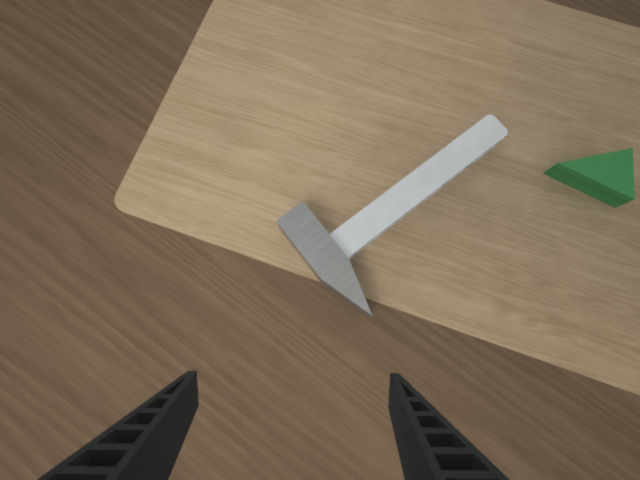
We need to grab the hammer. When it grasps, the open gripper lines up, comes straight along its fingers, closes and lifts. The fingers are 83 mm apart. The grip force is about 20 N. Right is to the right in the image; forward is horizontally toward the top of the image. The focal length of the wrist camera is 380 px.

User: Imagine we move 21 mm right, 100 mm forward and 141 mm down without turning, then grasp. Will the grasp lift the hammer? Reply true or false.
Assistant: false

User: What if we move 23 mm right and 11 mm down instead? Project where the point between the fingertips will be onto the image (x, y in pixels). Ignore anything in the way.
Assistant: (344, 385)

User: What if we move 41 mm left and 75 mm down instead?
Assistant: (235, 370)

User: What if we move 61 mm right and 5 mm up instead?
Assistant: (438, 391)

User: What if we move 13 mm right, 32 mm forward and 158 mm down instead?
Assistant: (320, 320)
